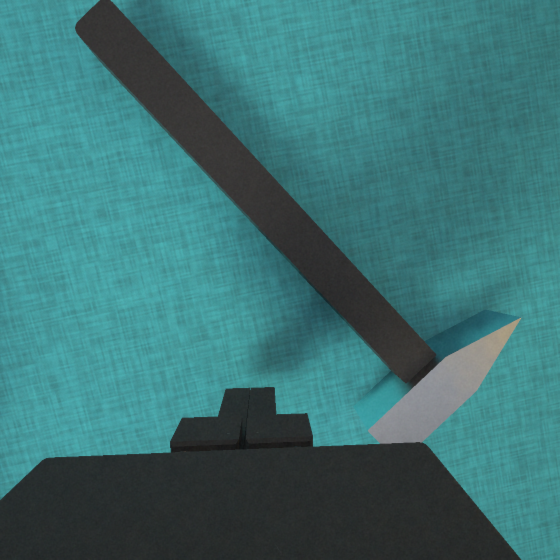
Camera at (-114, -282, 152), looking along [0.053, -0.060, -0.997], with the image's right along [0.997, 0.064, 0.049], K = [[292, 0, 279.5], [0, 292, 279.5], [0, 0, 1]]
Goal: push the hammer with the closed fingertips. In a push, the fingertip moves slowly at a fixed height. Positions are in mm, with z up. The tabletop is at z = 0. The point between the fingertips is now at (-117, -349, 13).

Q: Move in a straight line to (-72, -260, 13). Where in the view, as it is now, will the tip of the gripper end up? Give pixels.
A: (356, 220)

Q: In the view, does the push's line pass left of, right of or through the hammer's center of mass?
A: Left of it

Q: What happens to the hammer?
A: It slides, and turns clockwise by about 30° (seen from above).
